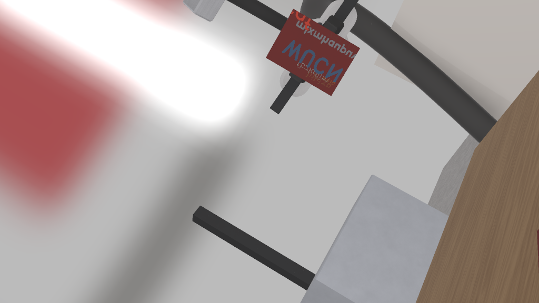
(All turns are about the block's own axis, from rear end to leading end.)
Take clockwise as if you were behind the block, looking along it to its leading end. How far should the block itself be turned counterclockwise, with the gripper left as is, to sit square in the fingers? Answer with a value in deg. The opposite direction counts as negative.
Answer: 5
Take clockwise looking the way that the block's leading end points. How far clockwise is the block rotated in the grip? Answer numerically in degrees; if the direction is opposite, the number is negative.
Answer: 5
